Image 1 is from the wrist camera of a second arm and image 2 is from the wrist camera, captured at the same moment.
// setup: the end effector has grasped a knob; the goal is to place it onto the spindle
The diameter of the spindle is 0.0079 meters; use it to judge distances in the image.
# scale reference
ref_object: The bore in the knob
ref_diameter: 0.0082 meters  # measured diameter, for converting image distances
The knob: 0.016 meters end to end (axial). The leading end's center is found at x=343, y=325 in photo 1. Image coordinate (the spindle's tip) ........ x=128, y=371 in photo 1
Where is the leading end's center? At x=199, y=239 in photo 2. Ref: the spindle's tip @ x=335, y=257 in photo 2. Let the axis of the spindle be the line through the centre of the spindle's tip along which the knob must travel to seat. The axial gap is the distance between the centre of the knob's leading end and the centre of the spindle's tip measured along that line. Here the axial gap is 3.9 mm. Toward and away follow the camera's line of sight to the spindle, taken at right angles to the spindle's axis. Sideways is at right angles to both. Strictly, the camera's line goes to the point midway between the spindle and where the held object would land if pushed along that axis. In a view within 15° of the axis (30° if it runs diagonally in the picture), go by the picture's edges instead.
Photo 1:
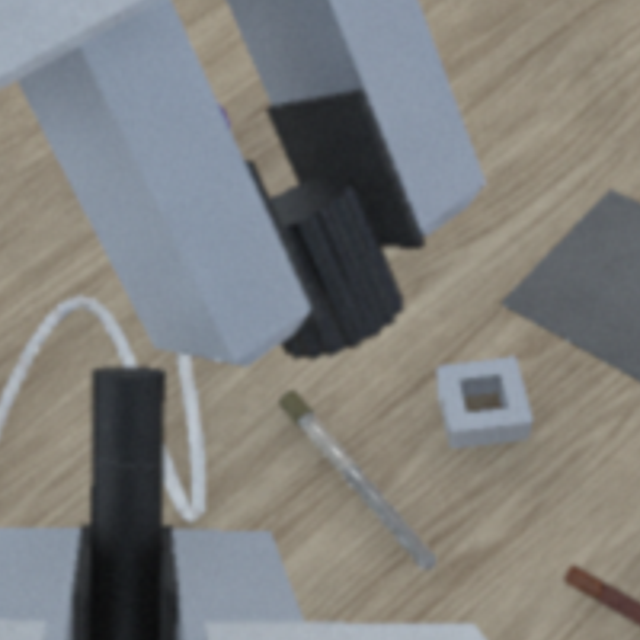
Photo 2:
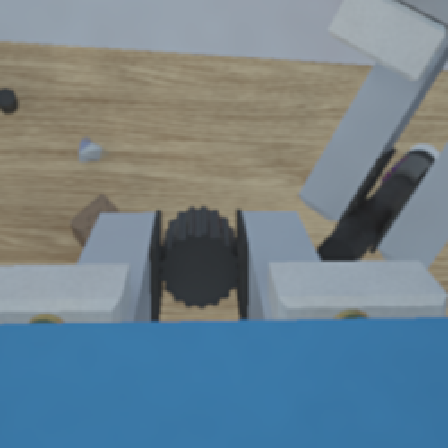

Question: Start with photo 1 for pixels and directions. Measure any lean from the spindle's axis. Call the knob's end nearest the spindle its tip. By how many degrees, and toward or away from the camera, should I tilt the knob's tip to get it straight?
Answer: 16 degrees, toward the camera.

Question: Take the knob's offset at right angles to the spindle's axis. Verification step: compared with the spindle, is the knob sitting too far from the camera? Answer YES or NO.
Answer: YES

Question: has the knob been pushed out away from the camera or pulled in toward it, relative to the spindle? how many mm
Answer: pushed out away from the camera, 15.4 mm

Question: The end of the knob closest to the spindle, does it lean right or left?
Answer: It leans right.

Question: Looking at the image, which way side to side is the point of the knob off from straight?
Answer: Right
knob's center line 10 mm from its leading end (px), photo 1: x=310, y=251
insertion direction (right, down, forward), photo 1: [-0.02, 0.99, 0.15]
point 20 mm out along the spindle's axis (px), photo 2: x=299, y=297
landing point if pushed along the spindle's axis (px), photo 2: x=208, y=234
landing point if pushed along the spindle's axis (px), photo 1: x=341, y=358

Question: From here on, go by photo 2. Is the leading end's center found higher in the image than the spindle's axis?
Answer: yes
